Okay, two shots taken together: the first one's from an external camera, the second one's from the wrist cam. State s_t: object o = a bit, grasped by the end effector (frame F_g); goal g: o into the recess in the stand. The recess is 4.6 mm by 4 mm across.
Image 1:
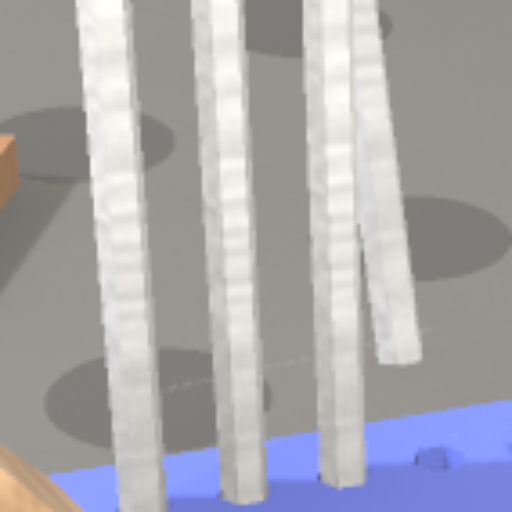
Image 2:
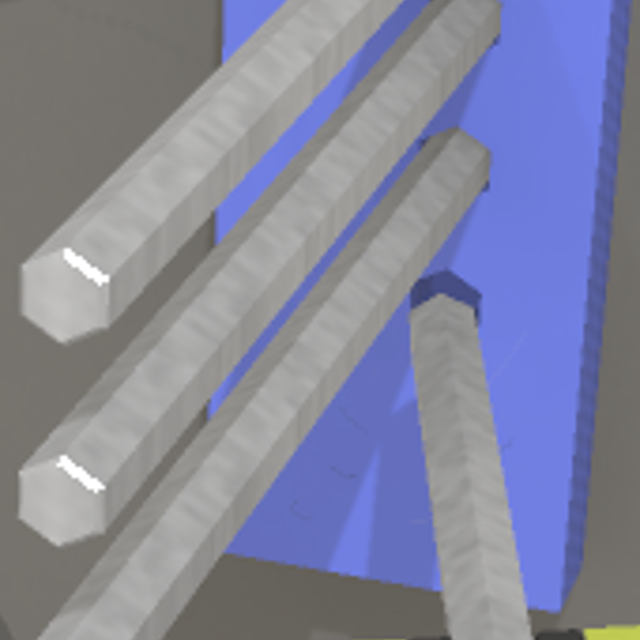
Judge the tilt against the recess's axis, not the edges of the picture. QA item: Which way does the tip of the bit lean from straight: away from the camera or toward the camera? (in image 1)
The tip leans 17° toward the camera.
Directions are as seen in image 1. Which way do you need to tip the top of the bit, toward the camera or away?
toward
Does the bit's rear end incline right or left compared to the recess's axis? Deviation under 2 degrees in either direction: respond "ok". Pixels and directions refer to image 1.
left
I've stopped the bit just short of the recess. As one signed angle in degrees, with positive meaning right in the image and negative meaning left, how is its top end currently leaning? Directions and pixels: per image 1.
-7°
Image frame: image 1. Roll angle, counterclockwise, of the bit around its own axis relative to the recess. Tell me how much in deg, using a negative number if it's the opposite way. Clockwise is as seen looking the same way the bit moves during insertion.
6
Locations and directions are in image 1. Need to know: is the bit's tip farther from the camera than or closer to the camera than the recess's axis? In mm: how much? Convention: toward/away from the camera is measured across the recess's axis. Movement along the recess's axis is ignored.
0.9 mm farther
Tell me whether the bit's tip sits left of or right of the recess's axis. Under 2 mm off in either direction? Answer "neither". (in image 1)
left
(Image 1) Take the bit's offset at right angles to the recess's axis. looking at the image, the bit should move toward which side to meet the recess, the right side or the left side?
the right side
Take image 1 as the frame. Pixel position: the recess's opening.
[439, 458]
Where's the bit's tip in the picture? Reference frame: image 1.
[401, 362]
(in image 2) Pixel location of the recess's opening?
[444, 307]
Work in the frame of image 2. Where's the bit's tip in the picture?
[441, 325]
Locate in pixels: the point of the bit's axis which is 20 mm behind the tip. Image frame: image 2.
[466, 487]
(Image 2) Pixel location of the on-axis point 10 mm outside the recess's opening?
[397, 376]
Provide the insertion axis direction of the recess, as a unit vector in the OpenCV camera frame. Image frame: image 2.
[0.31, -0.38, 0.88]
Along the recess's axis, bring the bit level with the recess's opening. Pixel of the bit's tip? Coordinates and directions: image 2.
[479, 269]
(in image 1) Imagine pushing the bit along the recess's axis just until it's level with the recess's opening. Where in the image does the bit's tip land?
[402, 453]
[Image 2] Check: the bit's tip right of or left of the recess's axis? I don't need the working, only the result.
right
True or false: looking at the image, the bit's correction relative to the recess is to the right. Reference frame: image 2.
False
